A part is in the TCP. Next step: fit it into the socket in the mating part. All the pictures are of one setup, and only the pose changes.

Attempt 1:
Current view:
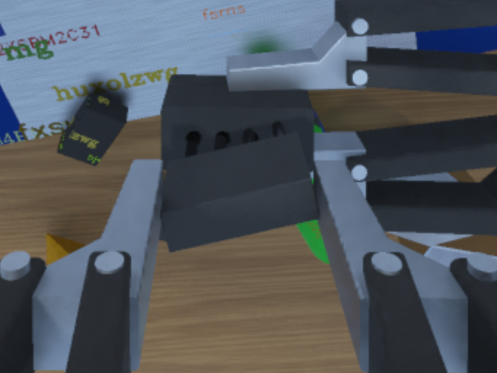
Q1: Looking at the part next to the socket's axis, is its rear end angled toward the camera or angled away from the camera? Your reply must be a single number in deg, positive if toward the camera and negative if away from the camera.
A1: 1
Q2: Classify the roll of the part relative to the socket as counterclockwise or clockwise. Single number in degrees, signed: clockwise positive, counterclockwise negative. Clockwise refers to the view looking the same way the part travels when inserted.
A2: -13
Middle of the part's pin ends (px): (234, 137)
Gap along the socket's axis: 2.6 mm

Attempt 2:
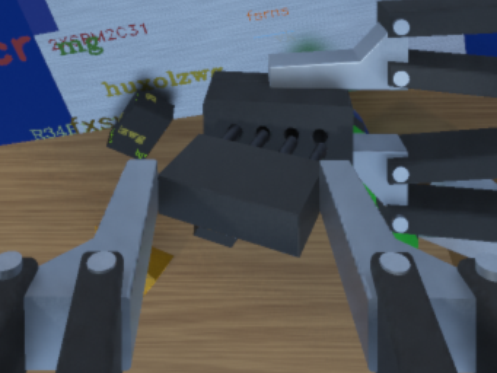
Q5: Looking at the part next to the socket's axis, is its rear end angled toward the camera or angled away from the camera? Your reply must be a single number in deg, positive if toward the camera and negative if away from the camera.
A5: -2
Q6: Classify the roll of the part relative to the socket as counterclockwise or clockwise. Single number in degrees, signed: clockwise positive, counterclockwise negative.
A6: 0
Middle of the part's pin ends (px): (277, 138)
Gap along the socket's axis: 8.7 mm

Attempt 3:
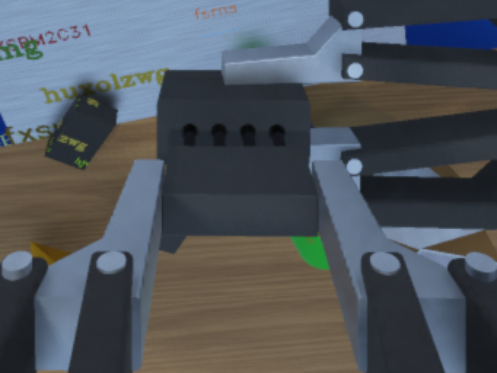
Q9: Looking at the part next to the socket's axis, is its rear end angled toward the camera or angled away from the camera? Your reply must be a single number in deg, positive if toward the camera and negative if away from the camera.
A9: 0
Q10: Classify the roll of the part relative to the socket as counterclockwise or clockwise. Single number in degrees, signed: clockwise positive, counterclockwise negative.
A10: 0
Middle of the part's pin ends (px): (234, 137)
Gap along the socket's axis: 2.0 mm

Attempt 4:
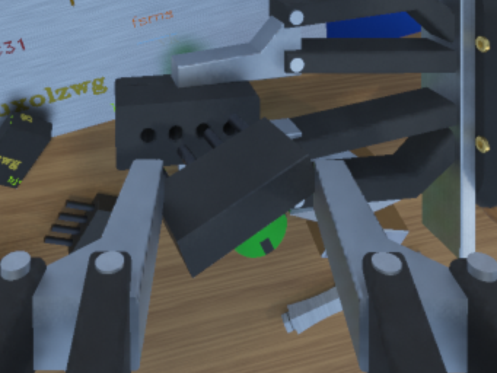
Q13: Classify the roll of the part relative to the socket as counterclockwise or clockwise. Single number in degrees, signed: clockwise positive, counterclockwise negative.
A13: -21
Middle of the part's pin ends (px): (195, 142)
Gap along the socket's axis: 11.6 mm

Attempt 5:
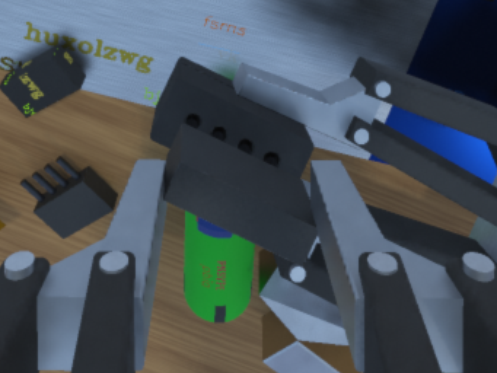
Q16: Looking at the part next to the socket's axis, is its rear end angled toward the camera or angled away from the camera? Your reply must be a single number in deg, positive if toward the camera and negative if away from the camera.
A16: 0
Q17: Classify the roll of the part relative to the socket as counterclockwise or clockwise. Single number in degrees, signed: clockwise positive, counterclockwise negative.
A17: 0
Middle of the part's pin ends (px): (231, 143)
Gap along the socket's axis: 1.1 mm

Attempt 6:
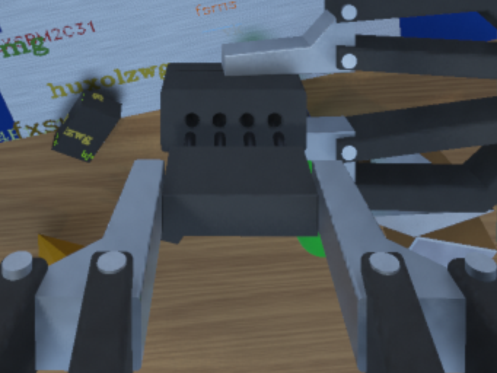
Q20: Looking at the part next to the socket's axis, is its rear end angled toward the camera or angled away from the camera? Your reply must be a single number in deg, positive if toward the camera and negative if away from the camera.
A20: 0
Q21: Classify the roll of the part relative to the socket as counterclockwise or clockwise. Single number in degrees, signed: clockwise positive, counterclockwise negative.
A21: 0
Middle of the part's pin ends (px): (234, 137)
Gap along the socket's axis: 9.9 mm

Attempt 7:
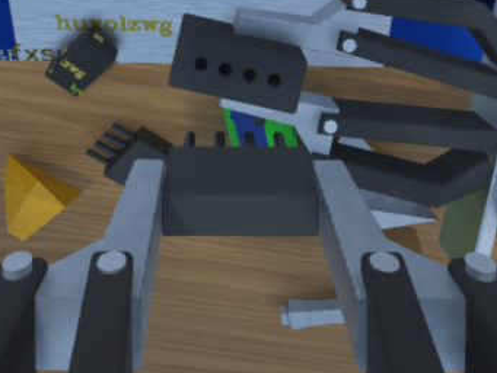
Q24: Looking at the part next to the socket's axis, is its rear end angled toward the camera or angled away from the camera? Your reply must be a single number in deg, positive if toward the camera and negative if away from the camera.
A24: 0
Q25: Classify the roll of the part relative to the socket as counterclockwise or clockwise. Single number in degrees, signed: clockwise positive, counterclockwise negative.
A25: -13
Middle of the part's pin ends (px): (234, 137)
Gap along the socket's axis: 27.6 mm

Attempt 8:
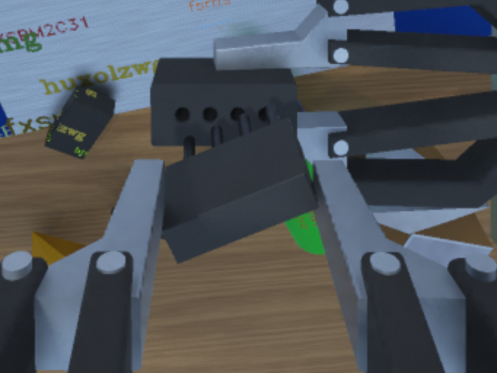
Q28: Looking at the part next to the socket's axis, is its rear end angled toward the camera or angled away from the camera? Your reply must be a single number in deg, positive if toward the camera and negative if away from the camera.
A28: -7
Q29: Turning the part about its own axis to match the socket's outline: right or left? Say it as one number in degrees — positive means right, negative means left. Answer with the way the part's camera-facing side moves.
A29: 23
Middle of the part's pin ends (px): (230, 124)
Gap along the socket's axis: 8.7 mm
